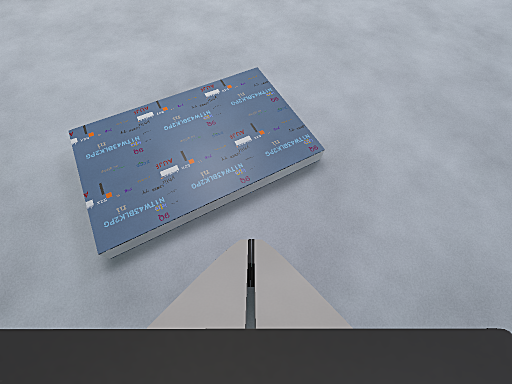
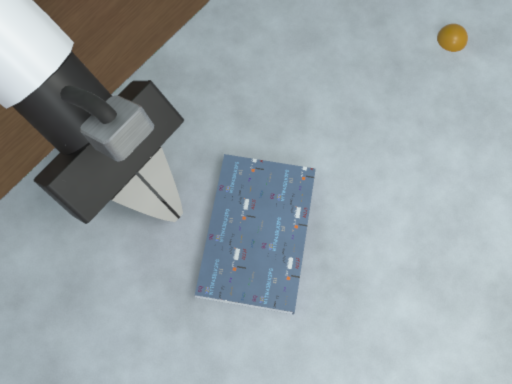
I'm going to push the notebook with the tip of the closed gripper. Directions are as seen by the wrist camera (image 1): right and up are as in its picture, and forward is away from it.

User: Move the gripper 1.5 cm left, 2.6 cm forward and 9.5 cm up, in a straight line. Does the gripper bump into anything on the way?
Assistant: Yes

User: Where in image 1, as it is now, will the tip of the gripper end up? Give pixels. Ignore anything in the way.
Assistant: (230, 97)

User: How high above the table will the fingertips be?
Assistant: 2.5 cm
